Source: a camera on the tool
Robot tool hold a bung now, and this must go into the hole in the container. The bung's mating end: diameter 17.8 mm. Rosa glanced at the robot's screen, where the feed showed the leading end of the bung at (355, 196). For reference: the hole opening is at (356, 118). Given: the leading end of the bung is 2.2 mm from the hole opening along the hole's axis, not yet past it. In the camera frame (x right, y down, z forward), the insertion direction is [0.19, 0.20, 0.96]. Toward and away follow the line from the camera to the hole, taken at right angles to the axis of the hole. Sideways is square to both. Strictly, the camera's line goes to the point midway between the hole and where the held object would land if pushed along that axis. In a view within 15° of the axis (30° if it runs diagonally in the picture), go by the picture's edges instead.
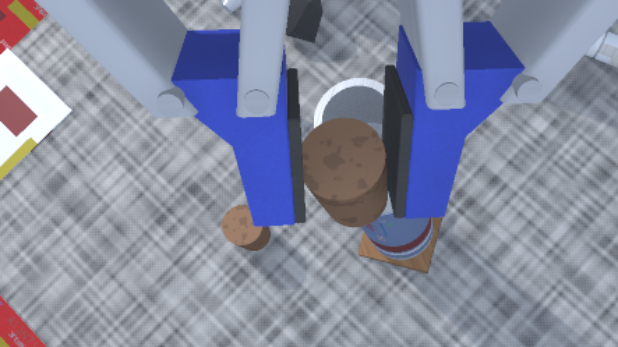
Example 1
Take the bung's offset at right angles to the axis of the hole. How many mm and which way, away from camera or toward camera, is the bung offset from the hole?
20.5 mm toward the camera.
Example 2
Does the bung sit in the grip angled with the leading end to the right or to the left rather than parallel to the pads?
Right
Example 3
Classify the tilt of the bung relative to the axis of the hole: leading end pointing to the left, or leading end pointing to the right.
Left
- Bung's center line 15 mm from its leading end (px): (347, 174)
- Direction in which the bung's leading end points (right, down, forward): [0.15, 0.25, 0.96]
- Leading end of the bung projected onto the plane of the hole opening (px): (357, 199)
